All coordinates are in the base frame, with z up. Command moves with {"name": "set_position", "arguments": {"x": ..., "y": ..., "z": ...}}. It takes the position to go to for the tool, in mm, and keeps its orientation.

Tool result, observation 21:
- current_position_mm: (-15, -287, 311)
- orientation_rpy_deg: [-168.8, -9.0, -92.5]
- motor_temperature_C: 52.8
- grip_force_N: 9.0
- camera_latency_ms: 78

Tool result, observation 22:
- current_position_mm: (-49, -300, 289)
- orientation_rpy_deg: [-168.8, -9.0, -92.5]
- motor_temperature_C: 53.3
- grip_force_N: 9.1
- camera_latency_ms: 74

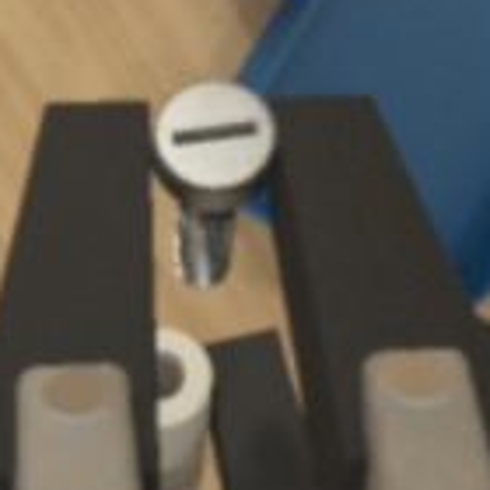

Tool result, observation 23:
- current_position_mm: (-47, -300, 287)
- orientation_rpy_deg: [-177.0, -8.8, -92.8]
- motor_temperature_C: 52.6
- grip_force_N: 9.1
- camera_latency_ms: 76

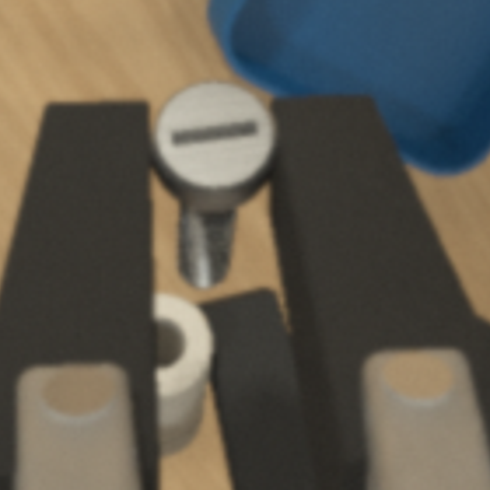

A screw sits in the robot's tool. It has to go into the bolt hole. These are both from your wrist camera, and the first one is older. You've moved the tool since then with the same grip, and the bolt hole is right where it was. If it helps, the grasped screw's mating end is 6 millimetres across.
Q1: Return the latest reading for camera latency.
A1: 76 ms
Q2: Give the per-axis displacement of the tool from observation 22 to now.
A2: (2, 0, -2)
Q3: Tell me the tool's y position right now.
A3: -300
